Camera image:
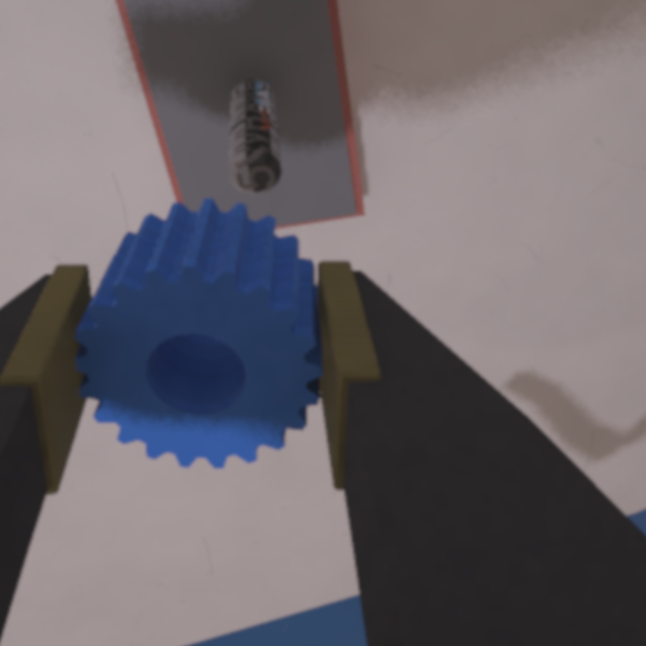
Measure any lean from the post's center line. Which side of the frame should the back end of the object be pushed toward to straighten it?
Right
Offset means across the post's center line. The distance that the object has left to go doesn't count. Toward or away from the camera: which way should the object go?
Away from the camera
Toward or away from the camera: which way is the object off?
Toward the camera
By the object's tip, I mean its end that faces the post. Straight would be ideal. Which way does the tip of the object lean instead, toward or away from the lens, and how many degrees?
Away from the lens, 8°
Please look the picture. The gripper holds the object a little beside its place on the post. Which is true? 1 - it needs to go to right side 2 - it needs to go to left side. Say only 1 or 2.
1
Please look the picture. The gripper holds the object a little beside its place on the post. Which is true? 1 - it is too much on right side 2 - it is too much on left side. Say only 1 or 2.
2
